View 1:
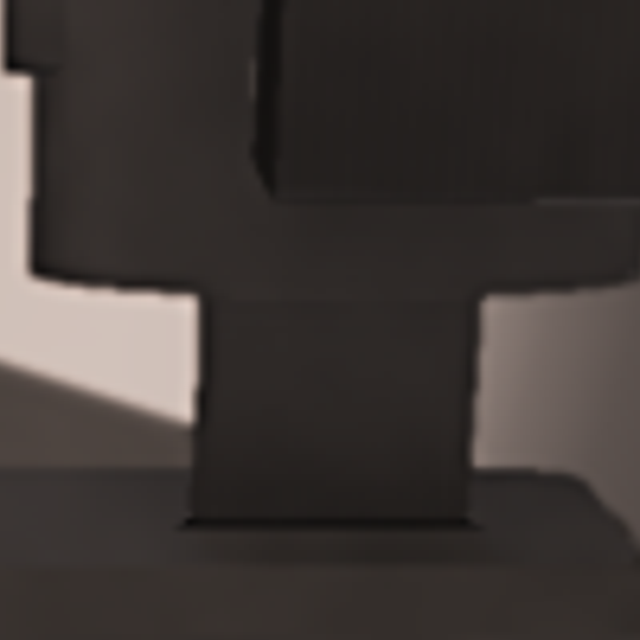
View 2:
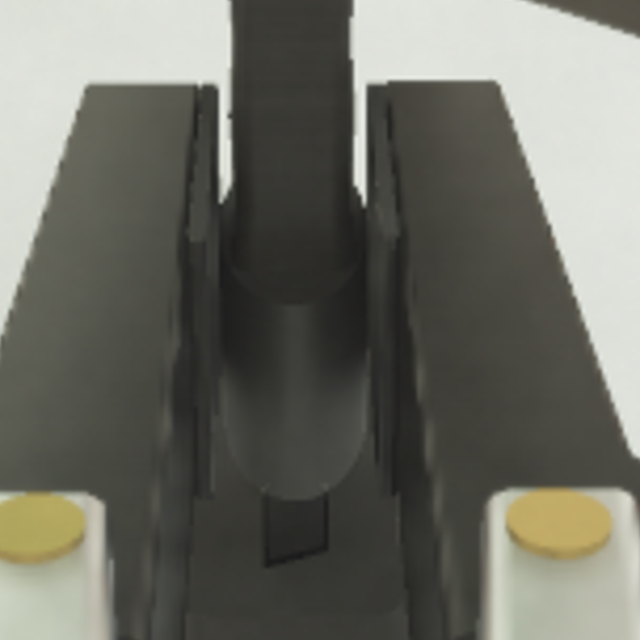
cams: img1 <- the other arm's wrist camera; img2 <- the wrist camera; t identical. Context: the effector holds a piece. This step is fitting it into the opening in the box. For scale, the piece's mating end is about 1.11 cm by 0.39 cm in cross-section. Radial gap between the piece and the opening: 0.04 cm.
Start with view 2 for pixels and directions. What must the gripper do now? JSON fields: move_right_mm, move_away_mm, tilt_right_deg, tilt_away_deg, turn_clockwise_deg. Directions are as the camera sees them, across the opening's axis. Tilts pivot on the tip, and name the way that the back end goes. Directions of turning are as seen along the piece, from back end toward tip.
{"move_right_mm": 0.0, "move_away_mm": 0.0, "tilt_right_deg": 0, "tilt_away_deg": 0, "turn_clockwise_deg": 0}
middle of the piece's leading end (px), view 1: [323, 509]
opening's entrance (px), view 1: [323, 512]
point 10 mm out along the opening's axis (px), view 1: [336, 259]
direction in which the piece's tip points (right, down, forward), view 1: [0.00, 0.91, 0.42]
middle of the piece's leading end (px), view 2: [295, 517]
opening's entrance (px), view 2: [295, 519]
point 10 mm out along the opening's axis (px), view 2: [294, 398]
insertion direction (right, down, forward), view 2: [0.01, 0.92, 0.39]
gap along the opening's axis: 0.2 mm
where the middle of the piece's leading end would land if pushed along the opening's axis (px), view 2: [295, 519]
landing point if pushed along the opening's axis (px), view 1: [323, 512]
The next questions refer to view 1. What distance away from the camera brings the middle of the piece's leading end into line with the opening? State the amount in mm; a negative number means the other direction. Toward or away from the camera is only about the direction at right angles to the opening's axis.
0.0
